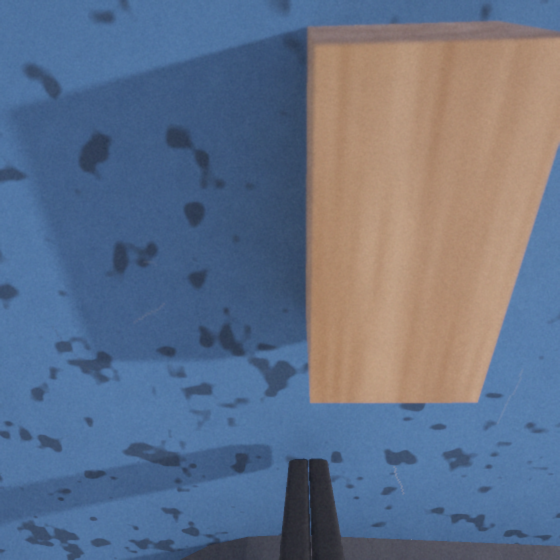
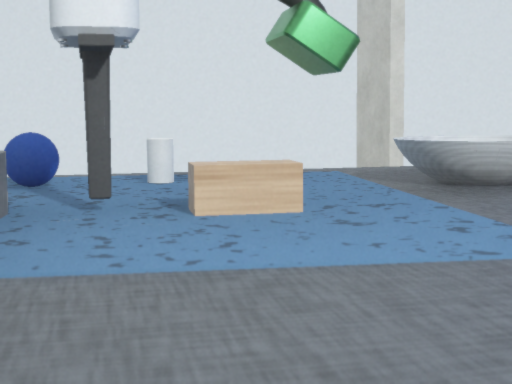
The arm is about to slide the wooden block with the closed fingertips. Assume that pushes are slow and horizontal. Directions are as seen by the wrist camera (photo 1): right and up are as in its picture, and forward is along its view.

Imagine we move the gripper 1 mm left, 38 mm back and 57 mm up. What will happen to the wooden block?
It slides, and turns clockwise by about 10° (seen from above).

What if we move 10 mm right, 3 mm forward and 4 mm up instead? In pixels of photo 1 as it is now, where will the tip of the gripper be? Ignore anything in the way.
[343, 453]

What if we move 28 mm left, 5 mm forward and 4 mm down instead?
[216, 475]
